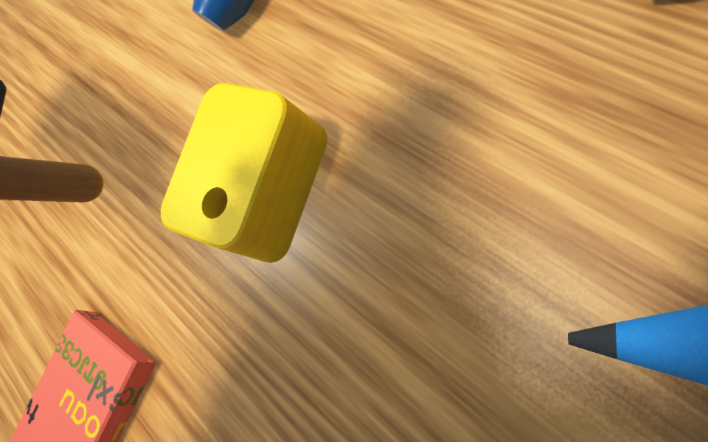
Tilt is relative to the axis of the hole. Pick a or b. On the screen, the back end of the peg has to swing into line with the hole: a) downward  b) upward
b
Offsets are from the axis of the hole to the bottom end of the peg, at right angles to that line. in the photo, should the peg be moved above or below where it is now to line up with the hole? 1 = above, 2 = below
1
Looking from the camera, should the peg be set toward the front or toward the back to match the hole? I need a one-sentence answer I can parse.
It should be set toward the front.
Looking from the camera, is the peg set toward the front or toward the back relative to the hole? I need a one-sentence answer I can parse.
It is set toward the back.
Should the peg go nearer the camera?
Yes
